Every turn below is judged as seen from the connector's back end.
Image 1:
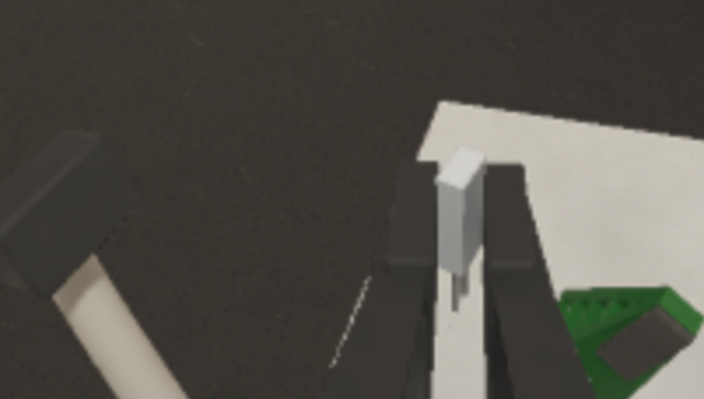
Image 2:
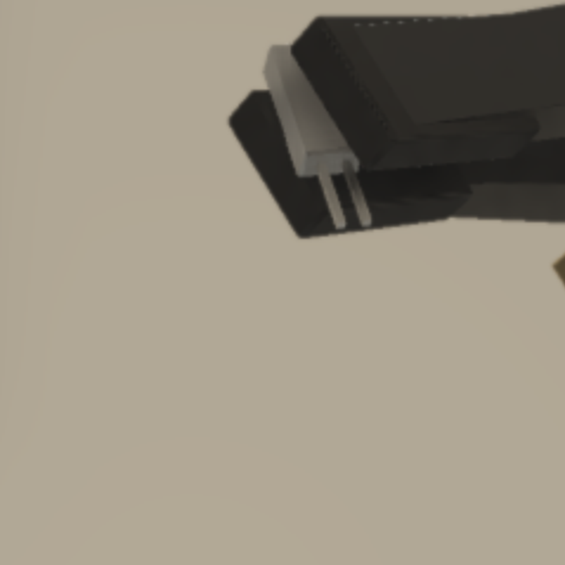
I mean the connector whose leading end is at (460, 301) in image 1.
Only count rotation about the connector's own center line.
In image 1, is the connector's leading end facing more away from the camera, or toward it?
away
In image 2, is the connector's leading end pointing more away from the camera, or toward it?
toward
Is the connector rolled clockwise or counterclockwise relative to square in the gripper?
clockwise
